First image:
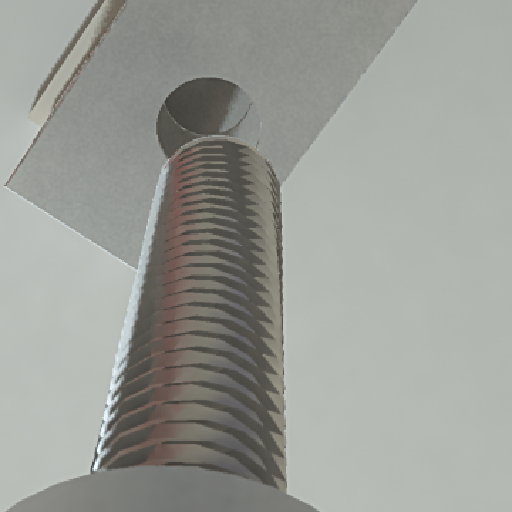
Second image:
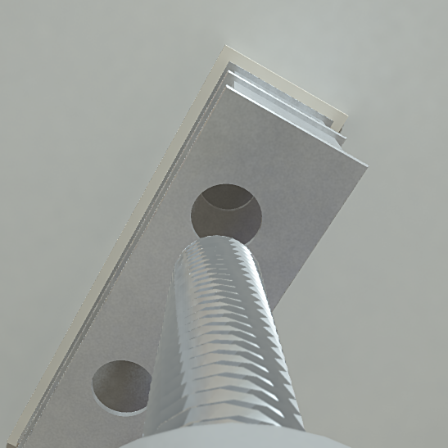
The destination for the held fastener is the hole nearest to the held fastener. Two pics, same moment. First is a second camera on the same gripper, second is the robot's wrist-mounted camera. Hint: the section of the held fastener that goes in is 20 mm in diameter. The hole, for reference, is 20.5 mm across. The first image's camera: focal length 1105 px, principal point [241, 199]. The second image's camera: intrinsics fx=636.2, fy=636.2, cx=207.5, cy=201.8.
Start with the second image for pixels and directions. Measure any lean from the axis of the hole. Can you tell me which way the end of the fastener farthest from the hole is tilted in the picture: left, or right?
Right
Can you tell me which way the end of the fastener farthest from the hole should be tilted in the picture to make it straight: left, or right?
Left
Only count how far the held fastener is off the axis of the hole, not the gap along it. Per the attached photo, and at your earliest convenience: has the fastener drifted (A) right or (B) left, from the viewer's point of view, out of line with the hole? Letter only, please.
B
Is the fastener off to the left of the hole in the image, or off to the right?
It's off to the left.
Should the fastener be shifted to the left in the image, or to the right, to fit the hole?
It should be shifted to the right.
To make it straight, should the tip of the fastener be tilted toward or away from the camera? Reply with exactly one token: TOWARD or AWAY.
TOWARD
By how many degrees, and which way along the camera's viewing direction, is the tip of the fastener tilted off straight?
8° away from the camera
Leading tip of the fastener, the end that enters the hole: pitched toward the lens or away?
Away
